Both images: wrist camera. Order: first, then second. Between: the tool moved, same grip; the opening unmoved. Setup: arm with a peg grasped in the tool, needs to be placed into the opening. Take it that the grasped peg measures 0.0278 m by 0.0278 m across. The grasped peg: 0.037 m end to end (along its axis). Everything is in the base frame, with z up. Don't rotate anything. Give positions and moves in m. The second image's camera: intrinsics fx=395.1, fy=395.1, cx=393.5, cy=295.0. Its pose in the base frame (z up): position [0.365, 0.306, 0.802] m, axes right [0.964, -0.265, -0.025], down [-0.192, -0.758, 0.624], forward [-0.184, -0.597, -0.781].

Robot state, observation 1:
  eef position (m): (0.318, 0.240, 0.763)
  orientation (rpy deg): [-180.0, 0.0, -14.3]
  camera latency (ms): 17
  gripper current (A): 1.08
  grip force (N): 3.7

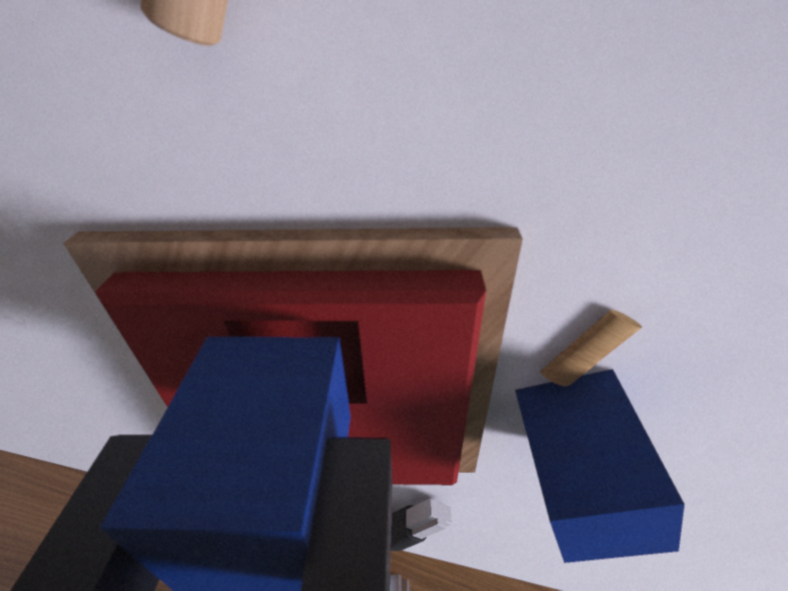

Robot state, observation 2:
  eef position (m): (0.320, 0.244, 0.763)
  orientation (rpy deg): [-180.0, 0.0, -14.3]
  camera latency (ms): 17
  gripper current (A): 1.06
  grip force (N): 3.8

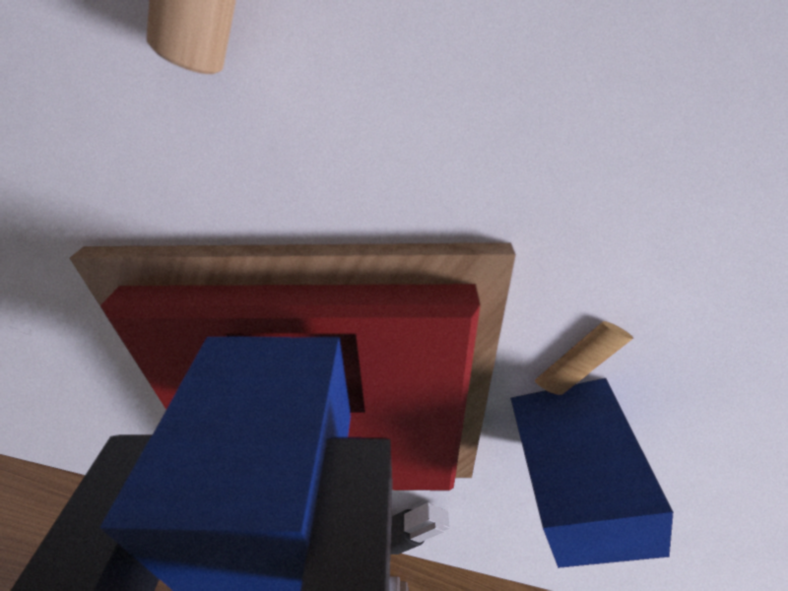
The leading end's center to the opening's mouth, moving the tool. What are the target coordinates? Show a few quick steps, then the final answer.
Now at (0.320, 0.244, 0.763)
Move by (0.002, -0.004, -0.004)
x: 0.320 + 0.002 = 0.322
y: 0.244 - 0.004 = 0.240
z: 0.763 - 0.004 = 0.759
Answer: (0.322, 0.240, 0.759)
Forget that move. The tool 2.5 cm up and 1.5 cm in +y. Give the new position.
(0.320, 0.259, 0.788)
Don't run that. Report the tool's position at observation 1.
(0.318, 0.240, 0.763)
